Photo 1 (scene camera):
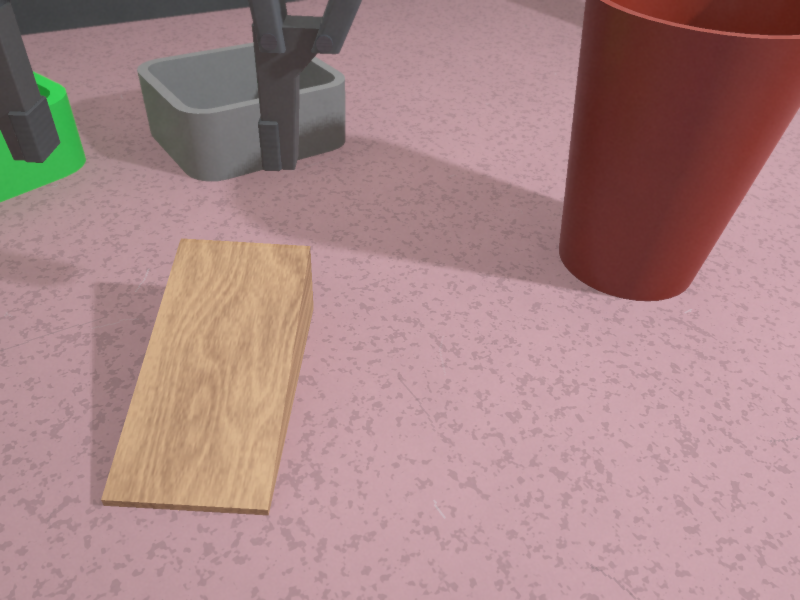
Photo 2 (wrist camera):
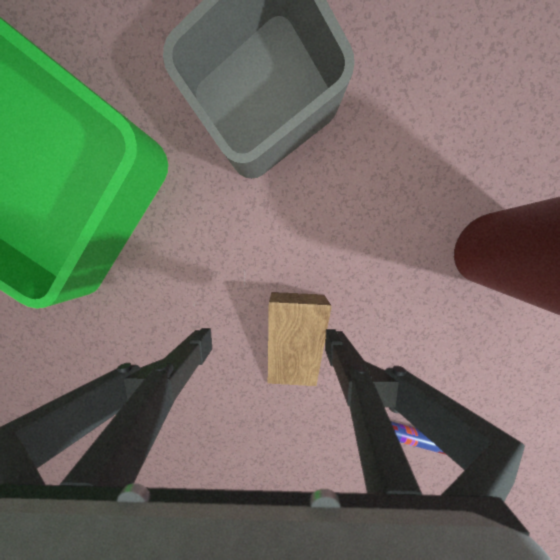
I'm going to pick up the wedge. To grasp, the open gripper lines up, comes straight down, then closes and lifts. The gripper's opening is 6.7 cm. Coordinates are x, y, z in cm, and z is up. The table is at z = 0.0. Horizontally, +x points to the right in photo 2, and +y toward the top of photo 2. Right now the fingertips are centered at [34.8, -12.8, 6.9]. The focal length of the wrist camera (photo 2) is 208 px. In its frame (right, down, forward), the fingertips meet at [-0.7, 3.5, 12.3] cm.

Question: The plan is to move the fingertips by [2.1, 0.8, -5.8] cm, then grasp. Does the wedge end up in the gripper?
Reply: Yes.
